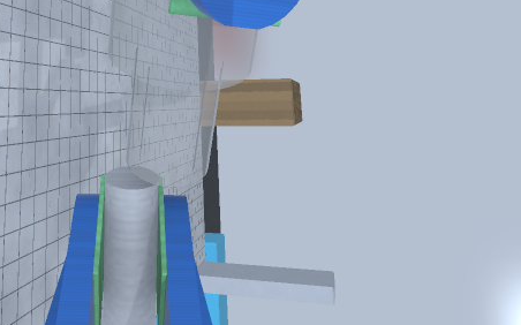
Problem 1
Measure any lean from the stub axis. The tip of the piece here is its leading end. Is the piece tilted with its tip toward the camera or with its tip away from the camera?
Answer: It's tilted 13° with its tip away from the camera.

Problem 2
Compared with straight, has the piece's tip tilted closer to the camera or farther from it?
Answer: Farther from the camera.

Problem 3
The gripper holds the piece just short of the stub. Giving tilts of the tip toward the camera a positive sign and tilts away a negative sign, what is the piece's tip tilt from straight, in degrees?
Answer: -13°

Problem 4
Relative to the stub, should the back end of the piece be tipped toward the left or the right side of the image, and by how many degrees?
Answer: Toward the left side, 4 degrees

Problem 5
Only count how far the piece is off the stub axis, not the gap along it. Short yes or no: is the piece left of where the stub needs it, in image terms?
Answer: No

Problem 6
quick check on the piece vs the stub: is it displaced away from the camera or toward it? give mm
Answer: away from the camera, 2 mm
